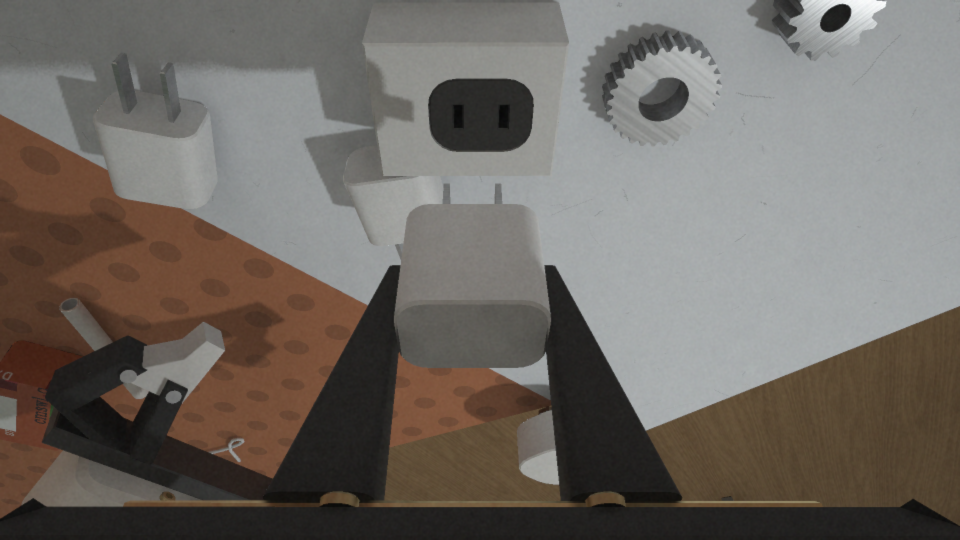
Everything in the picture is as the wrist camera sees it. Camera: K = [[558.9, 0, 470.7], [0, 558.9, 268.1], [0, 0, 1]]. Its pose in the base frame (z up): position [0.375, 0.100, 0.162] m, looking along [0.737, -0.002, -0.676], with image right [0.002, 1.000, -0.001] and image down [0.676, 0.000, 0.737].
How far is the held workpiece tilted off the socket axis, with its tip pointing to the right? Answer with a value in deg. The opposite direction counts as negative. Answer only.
0.0

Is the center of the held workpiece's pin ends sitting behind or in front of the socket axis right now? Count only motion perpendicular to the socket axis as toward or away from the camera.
Behind

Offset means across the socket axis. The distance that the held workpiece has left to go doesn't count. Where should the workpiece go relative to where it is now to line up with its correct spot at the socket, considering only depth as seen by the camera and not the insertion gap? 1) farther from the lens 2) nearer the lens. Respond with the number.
2

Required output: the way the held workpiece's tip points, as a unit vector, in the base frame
[0.04, 0.00, -1.00]

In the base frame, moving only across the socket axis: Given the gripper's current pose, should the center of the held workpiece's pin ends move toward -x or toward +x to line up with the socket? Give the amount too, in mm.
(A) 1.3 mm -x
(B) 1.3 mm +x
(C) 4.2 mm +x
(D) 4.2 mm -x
D

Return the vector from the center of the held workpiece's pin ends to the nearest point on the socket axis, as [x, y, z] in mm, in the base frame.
[-4.2, 2.3, 0.0]

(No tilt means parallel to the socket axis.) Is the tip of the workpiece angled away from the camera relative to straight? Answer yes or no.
yes

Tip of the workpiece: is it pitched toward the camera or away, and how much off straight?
Away, 2.2°
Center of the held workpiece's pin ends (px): (472, 192)
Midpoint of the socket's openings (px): (480, 117)
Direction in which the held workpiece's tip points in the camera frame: [0.00, -0.71, 0.70]
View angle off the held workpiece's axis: 37.5°
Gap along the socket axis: 27.5 mm
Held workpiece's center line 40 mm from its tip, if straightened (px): (472, 319)
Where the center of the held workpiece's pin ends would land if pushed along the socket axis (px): (472, 130)
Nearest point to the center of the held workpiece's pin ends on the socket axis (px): (481, 179)
